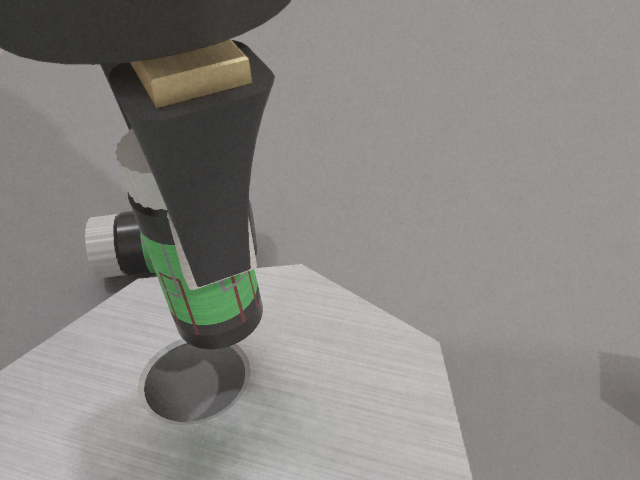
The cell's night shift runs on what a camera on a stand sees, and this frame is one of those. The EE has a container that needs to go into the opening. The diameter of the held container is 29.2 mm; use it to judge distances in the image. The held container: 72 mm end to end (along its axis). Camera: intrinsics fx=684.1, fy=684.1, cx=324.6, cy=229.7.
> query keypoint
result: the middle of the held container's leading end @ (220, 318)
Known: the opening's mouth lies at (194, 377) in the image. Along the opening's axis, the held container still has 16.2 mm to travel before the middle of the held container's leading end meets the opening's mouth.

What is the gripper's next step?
Tilt the container's rear end 2 degrees right and 2 degrees away from the camera, pivoting on its bottom. Shift the container 13.5 mm left and 7.3 mm toward the camera. Then slide it straight in.
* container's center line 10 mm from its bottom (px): (214, 298)
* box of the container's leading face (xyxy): [183, 290, 257, 347]
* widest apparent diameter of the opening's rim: 104 px
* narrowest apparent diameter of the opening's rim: 77 px
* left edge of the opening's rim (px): (143, 392)
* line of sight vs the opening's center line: 41 degrees
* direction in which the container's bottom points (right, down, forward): [0.10, 0.74, 0.67]
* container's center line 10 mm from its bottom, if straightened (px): (215, 297)
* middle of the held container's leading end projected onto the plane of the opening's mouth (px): (228, 350)
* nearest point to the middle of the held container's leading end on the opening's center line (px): (184, 345)
